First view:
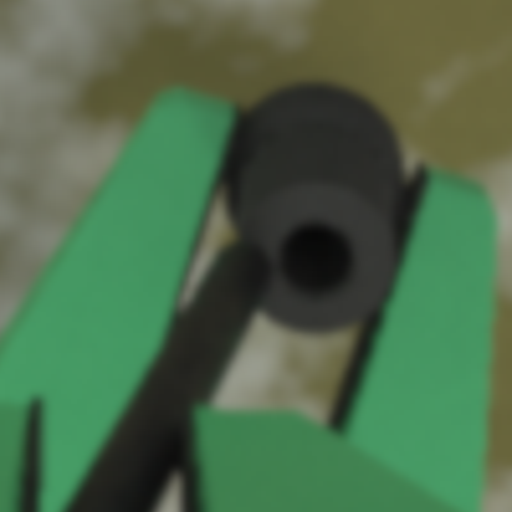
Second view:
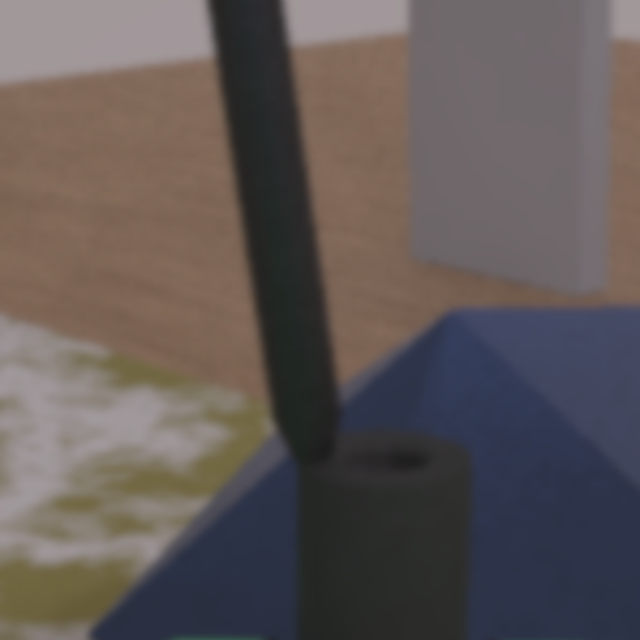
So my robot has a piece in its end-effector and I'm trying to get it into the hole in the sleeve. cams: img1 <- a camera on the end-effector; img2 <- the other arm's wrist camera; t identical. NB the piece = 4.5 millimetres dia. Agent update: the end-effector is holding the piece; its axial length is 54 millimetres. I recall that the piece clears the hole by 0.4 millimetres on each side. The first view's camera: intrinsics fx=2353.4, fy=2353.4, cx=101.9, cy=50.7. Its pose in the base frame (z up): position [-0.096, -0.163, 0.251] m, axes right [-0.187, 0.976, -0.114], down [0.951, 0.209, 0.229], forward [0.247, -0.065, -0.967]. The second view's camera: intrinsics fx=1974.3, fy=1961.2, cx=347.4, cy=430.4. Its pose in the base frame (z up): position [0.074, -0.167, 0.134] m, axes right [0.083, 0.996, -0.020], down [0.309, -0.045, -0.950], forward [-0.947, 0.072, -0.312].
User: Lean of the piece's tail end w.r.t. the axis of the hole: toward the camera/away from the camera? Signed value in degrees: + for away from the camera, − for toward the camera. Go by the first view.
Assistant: 0

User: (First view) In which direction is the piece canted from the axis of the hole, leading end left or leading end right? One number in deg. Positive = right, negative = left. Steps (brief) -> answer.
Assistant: Leading end at [248, 259]
30 mm back along its center line: [160, 420]
If it were straight, that would be at [236, 425]
The difference has a component of 76.3 px left
At about 17.29 px/mm, that's 76.3 / 17.29 = 4.4 mm
Its tail end leans asin(4.4 / 30) = 8° that way, so its leading end points right
Answer: 8
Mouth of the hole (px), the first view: [315, 259]
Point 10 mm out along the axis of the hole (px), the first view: [316, 308]
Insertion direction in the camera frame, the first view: [0.08, -0.23, 0.97]
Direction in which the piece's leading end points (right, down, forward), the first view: [0.23, -0.23, 0.95]
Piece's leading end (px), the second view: [313, 457]
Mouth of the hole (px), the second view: [384, 456]
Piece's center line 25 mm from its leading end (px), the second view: [254, 62]
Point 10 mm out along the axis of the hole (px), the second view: [387, 304]
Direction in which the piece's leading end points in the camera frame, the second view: [0.13, 0.93, 0.34]
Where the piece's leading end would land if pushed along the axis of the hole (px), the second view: [313, 462]
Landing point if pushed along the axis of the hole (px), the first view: [248, 258]

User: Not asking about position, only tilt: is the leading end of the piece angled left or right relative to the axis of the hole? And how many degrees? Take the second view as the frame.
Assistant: Right, 8 degrees

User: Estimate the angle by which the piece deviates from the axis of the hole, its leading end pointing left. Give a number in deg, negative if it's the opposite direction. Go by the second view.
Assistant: -8
